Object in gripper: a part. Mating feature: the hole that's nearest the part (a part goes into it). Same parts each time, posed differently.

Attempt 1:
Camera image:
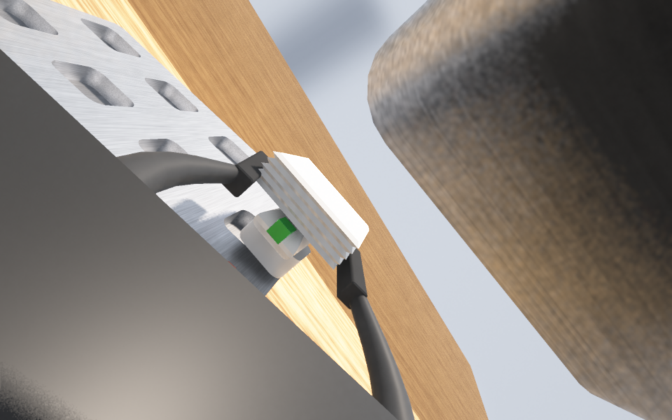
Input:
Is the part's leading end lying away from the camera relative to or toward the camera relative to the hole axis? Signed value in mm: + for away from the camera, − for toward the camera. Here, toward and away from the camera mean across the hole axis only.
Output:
-9.6
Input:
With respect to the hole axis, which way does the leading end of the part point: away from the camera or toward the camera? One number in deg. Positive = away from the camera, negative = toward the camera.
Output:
-5
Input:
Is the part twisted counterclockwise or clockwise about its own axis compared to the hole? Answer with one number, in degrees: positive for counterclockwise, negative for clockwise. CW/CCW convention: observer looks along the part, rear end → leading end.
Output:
-5
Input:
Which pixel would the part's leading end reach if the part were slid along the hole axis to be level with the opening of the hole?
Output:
x=263, y=255

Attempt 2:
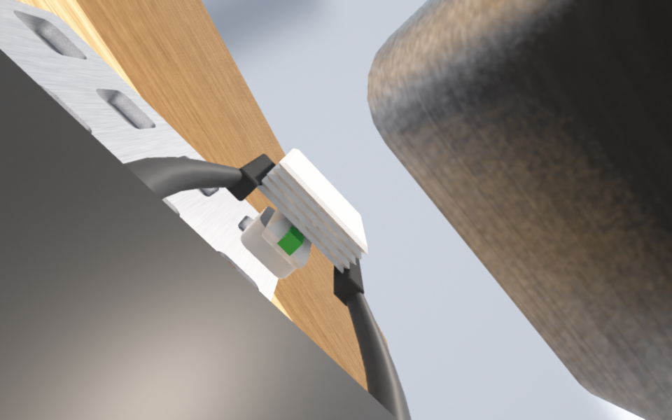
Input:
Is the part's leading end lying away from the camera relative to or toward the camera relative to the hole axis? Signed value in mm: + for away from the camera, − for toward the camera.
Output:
0.0
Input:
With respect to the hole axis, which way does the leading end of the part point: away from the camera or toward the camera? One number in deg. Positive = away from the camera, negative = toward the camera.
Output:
0
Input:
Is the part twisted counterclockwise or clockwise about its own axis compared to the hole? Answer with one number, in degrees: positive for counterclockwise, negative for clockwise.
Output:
0
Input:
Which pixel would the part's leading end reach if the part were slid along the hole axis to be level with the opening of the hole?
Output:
x=232, y=280

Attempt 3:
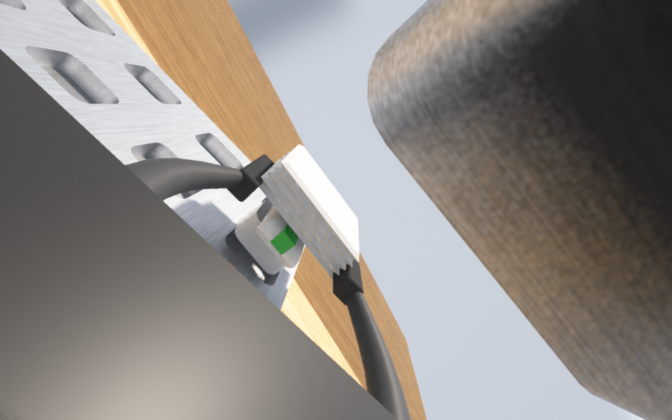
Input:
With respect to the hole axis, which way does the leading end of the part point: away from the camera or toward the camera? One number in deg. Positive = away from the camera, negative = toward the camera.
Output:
-1
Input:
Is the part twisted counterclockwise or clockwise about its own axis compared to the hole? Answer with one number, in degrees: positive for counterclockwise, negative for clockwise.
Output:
2
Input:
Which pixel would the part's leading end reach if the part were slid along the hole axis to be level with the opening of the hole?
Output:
x=252, y=249

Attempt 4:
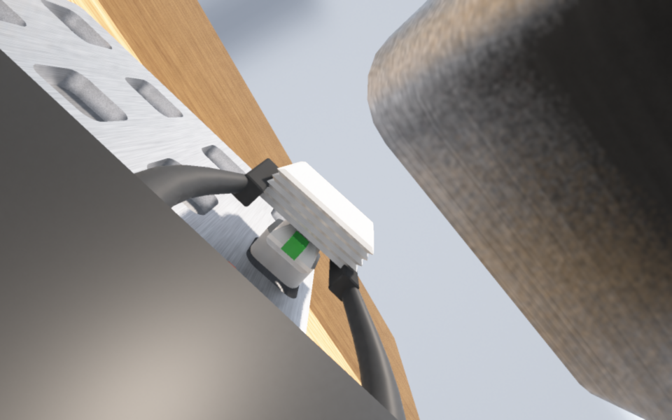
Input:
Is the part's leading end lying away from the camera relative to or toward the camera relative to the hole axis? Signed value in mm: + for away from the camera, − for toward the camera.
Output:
2.4
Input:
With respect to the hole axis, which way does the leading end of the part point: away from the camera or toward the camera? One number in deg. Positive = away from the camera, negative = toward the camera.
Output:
1
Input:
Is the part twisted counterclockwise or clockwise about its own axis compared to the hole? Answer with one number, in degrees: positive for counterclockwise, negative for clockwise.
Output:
-7
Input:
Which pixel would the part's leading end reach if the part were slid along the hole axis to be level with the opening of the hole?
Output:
x=275, y=263

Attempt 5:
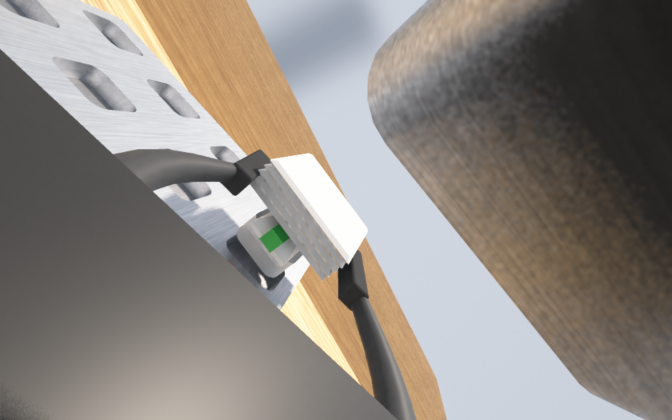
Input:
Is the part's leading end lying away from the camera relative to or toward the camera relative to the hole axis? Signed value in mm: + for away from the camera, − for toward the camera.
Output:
3.1
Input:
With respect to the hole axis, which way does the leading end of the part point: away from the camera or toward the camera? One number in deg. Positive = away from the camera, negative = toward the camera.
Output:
4
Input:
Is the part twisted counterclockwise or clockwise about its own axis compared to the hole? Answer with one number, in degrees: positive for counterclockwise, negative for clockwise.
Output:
-3
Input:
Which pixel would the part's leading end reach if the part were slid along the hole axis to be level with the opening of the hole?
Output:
x=257, y=253

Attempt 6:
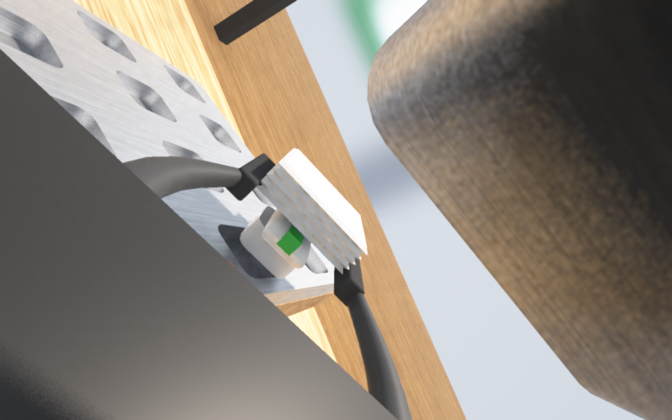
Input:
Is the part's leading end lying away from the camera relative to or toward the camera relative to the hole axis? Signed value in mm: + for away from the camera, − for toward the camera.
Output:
4.1
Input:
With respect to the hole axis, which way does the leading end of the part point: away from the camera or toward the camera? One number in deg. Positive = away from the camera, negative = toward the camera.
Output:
0
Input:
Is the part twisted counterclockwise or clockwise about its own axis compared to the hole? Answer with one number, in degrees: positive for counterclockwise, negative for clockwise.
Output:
30
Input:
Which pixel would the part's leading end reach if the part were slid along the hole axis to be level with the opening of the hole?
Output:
x=259, y=255

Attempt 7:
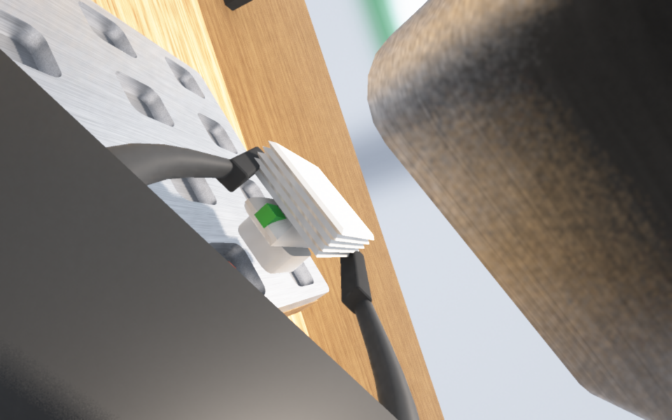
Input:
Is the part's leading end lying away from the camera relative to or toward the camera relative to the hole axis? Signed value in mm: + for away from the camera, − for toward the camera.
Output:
2.9
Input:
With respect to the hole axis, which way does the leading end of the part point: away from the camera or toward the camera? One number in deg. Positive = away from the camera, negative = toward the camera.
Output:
-2
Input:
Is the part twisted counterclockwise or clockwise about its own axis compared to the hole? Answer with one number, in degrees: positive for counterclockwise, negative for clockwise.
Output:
-1
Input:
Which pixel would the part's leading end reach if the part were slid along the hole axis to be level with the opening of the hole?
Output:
x=241, y=268
